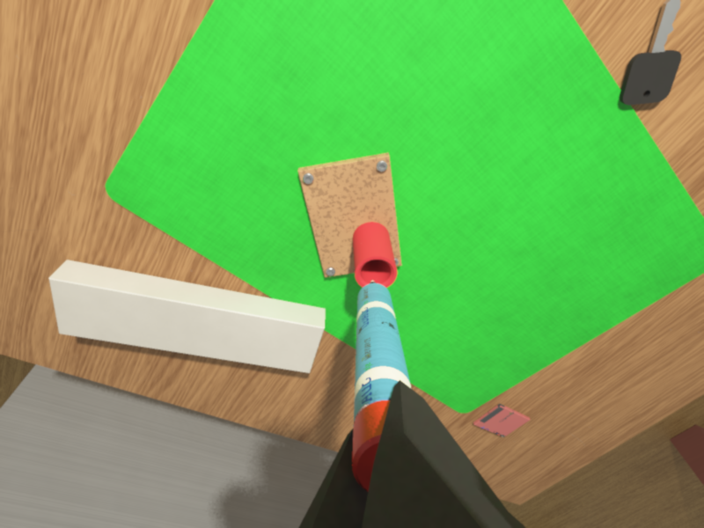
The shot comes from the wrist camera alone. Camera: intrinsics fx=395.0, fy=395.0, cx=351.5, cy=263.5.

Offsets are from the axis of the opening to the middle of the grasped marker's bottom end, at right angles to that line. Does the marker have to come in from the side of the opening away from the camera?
No
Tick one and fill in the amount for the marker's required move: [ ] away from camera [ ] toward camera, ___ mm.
Away from camera, 3.0 mm
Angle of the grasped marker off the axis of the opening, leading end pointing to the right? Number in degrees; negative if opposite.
0.3
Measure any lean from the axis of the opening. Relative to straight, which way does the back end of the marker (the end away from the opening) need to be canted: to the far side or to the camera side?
Far side
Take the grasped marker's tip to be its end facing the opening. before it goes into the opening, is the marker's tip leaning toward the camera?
no
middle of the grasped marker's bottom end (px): (372, 281)
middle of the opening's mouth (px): (376, 273)
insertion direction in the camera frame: [-0.03, -0.57, 0.82]
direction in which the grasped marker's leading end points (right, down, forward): [0.02, -0.24, 0.97]
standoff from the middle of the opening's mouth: 11.3 mm
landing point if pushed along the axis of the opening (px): (371, 270)
